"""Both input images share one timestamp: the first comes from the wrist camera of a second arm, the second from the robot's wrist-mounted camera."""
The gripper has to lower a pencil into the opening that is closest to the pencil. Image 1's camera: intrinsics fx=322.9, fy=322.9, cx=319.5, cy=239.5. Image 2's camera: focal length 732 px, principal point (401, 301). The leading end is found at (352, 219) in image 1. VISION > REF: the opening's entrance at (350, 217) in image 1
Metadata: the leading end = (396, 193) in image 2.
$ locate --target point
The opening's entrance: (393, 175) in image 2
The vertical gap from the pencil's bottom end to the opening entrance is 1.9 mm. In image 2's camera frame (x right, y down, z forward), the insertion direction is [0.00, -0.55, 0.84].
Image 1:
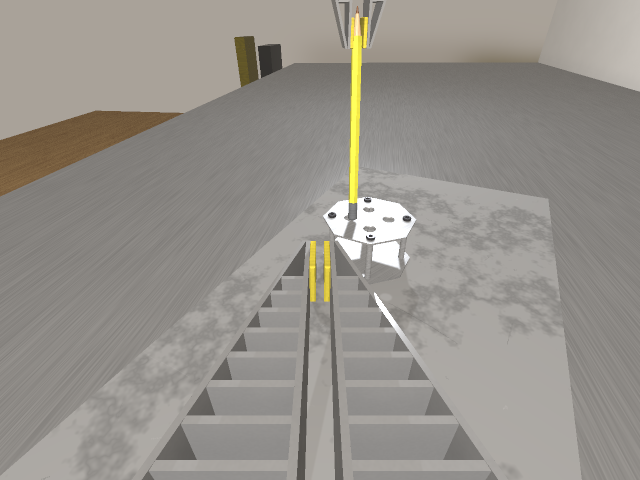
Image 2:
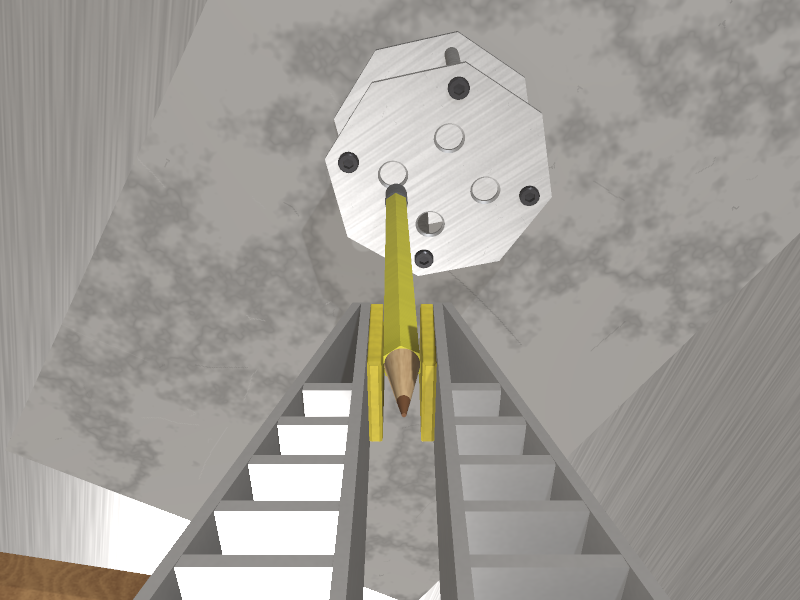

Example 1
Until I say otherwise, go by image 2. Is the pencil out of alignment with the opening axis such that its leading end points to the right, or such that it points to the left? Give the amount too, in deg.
1 deg left
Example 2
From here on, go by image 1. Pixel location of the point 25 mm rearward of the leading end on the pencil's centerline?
(353, 189)
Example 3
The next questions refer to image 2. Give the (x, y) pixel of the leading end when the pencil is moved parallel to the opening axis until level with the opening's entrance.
(396, 191)
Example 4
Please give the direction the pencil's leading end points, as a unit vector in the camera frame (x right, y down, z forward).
[-0.02, -0.37, 0.93]
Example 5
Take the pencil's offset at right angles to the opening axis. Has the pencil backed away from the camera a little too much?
Yes
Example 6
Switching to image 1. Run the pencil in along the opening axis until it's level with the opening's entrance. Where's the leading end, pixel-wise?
(352, 221)
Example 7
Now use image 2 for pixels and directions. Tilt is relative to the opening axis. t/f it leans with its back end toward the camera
true
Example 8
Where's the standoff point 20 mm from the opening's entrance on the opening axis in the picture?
(392, 201)
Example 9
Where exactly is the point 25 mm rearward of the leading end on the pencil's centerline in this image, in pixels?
(396, 212)
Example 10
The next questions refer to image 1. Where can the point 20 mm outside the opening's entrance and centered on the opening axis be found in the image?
(351, 196)
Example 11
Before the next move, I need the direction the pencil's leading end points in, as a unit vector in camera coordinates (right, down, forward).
[0.02, 0.93, 0.38]
